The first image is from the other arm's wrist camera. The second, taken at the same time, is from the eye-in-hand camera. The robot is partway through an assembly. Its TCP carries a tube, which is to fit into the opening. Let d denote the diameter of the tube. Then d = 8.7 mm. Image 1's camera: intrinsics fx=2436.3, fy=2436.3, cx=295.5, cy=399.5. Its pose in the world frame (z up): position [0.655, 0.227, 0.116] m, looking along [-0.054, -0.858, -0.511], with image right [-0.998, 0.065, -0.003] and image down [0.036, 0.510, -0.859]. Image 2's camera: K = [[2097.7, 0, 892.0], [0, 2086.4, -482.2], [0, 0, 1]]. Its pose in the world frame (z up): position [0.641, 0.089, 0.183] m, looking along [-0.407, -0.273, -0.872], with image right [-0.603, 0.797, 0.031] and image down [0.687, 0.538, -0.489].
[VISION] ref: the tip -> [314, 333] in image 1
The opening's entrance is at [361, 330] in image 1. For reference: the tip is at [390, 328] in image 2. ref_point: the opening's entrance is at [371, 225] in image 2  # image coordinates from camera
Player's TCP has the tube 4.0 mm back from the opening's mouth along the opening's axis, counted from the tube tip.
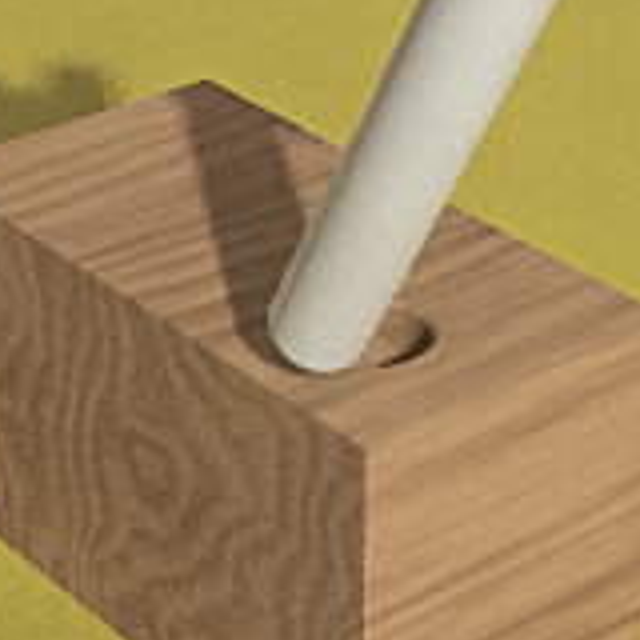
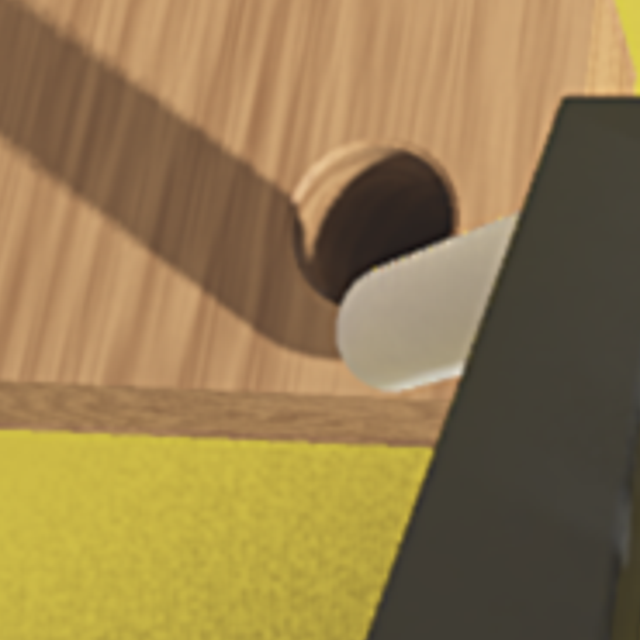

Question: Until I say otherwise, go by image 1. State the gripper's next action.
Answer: Tilt the tube's rear end 18° left and 23° away from the camera, pivoting on its tip. Shift the tube 4.0 mm right and 7.8 mm away from the camera. Then push it straight in.
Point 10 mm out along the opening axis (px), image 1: [362, 227]
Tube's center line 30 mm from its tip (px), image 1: [436, 96]
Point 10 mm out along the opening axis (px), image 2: [346, 198]
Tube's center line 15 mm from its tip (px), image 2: [461, 304]
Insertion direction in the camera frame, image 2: [-0.03, 0.49, 0.87]
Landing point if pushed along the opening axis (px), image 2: [400, 336]
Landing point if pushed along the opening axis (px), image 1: [314, 374]

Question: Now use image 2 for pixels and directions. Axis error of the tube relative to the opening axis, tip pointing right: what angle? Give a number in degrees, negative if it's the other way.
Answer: -29
